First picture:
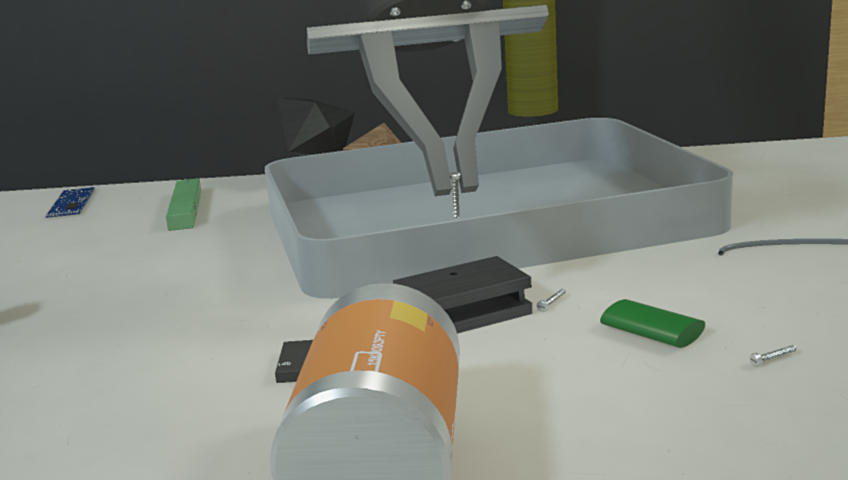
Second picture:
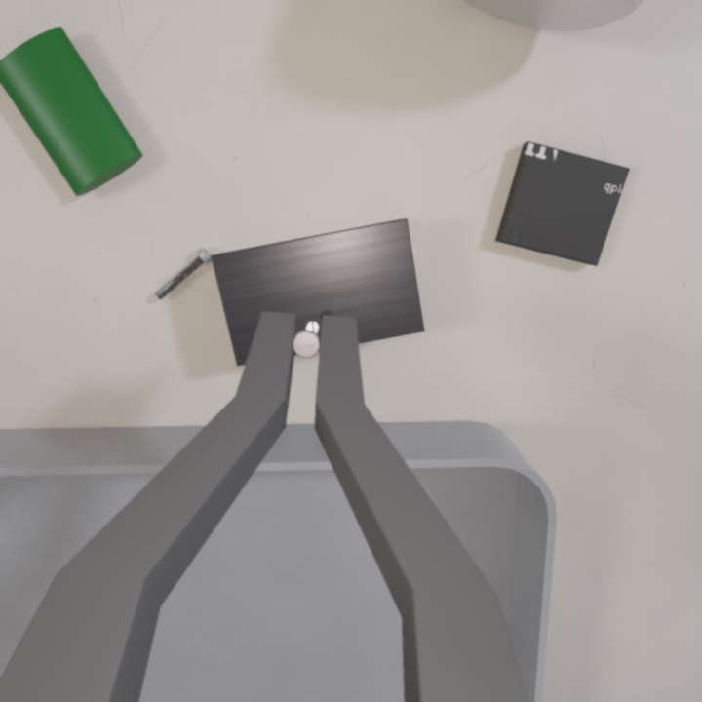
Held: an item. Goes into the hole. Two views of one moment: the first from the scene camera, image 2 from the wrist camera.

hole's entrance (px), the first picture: (453, 273)
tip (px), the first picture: (456, 217)
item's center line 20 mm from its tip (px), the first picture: (455, 176)
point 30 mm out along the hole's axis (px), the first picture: (449, 214)
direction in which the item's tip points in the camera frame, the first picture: [0.05, 0.93, 0.35]
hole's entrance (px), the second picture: (326, 316)
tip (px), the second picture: (312, 327)
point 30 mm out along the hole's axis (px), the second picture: (324, 336)
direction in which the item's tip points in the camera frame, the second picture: [-0.01, -0.21, 0.98]
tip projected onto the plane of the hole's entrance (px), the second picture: (317, 309)
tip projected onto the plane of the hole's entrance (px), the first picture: (460, 274)
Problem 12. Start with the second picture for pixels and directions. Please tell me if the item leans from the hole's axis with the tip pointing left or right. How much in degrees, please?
right, 0.8 deg
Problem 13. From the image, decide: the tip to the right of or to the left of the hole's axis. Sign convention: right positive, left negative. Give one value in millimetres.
-2.8
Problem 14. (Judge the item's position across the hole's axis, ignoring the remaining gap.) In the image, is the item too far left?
Yes
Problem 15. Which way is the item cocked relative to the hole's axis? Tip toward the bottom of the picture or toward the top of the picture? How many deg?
down, 0.9 deg
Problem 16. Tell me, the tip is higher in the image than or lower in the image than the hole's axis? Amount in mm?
higher, 2.0 mm
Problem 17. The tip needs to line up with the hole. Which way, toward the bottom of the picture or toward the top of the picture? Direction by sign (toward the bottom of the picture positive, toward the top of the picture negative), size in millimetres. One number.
2.0
